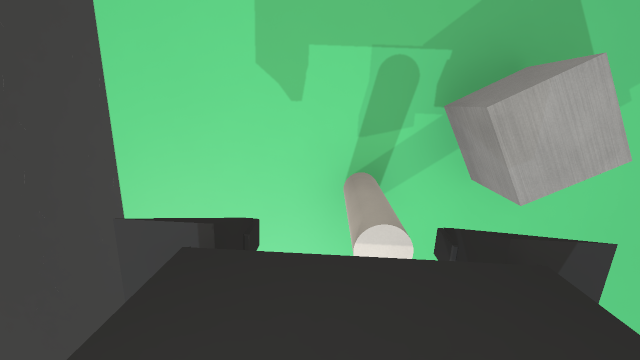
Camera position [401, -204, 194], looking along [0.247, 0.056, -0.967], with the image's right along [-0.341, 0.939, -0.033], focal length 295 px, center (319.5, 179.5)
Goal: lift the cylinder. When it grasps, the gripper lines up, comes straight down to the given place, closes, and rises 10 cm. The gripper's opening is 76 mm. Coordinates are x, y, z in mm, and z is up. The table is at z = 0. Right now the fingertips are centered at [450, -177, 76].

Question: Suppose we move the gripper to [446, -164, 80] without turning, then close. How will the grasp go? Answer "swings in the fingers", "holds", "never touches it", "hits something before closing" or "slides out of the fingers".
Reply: holds
